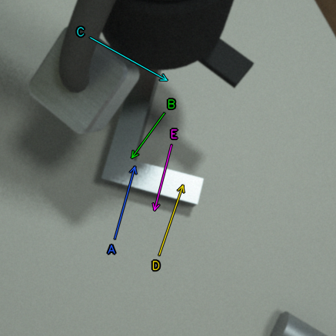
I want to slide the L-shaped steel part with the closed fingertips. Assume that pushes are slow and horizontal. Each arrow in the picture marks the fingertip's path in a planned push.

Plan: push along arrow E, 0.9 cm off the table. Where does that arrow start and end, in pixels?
From [171, 144] to [154, 210]

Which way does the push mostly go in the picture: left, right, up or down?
down

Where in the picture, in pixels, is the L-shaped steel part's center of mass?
[143, 139]

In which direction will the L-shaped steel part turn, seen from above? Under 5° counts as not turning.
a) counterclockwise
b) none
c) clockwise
c
